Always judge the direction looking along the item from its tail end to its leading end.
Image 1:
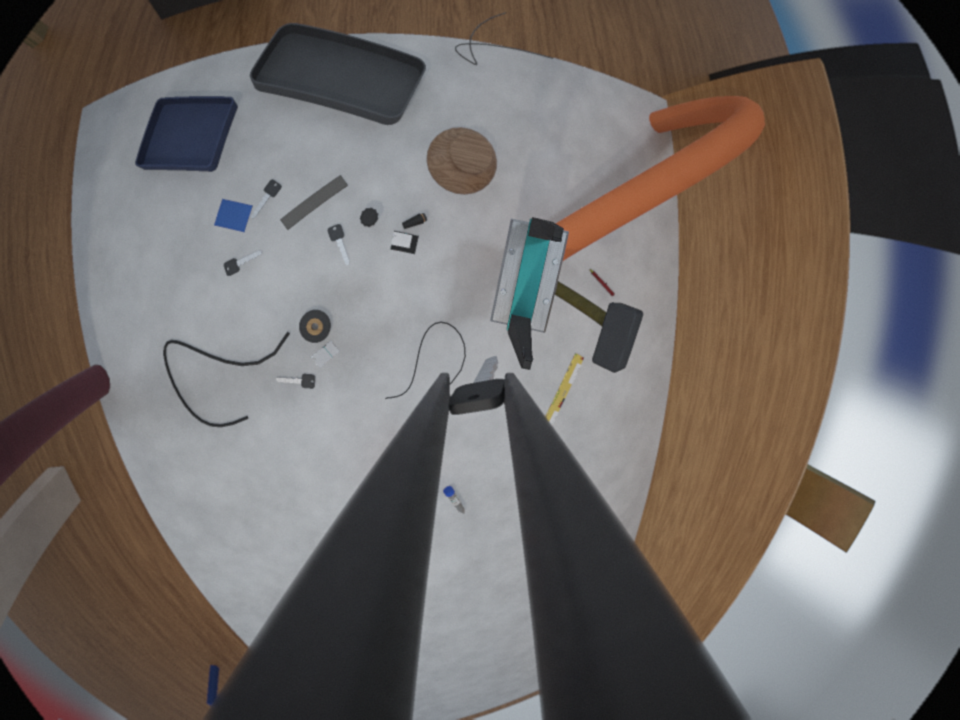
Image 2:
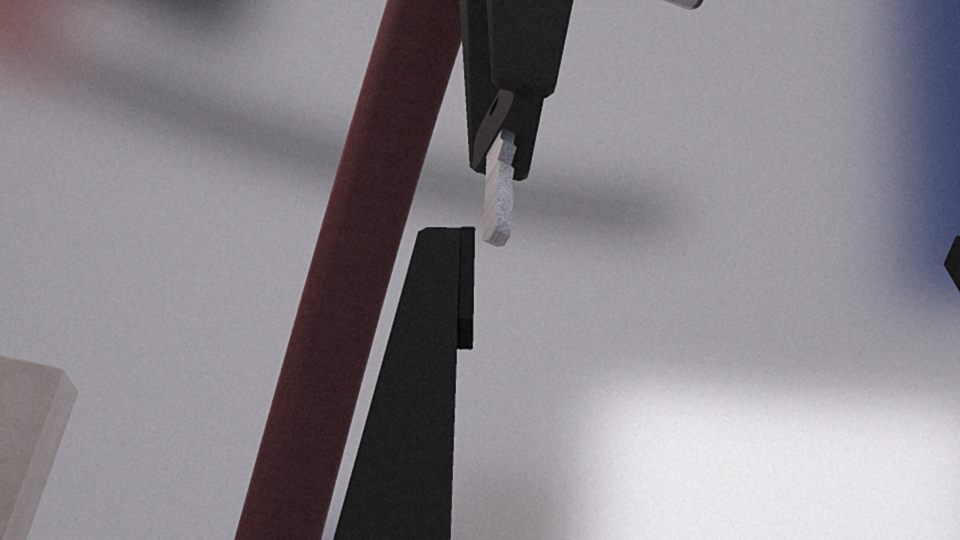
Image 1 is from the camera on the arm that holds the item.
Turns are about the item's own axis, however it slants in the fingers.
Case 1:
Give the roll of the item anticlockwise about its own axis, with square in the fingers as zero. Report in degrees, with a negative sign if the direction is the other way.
14.5
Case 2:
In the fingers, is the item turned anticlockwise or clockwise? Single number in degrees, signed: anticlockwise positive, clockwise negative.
14.5
